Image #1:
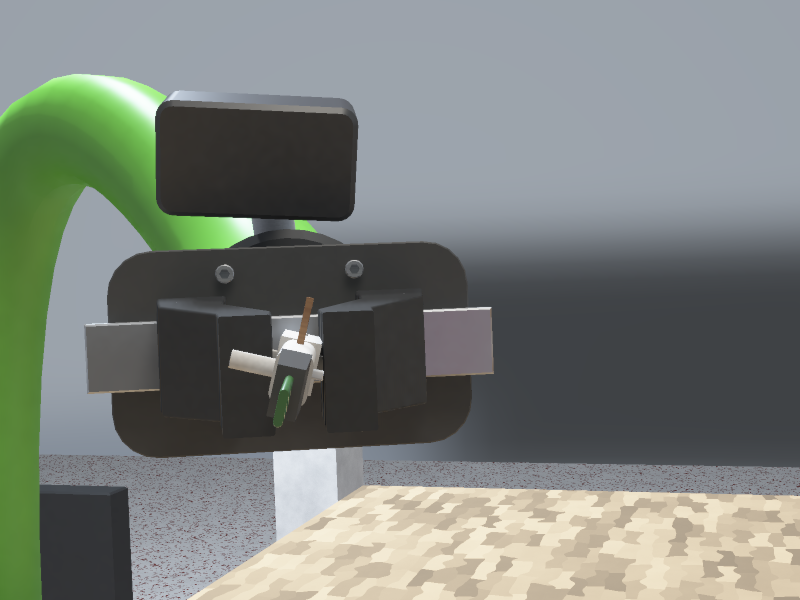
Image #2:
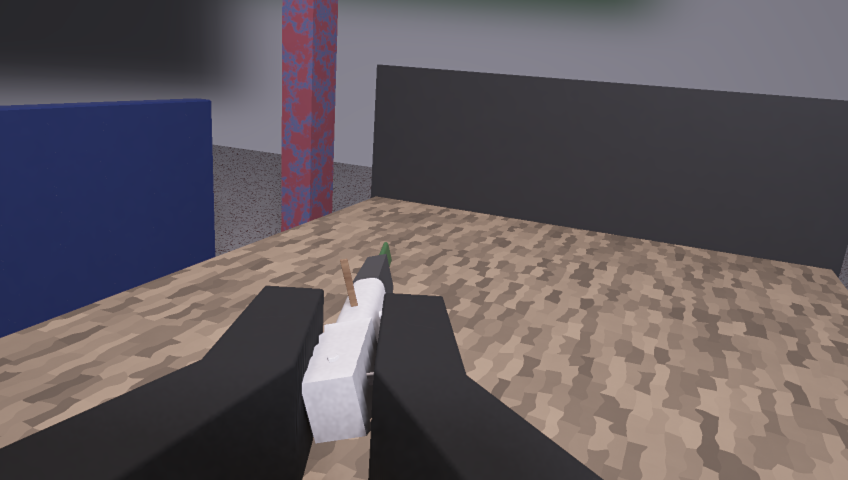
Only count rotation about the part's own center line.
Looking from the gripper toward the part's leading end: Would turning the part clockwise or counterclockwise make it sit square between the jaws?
Clockwise
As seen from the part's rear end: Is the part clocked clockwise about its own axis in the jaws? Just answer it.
No
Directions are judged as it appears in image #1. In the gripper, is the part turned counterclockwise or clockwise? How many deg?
14.7° clockwise
